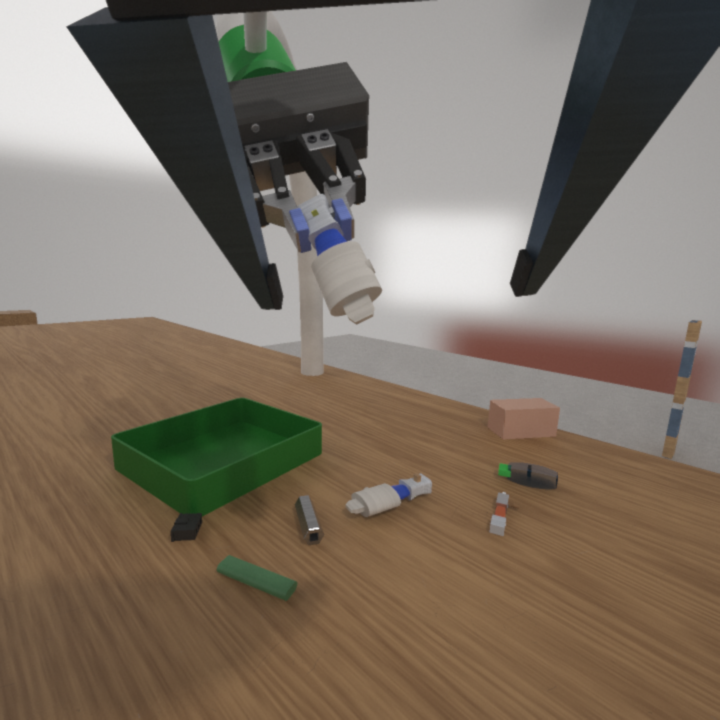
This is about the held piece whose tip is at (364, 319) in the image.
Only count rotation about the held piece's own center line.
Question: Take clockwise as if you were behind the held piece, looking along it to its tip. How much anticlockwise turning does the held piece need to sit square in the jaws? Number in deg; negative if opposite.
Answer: 17.6
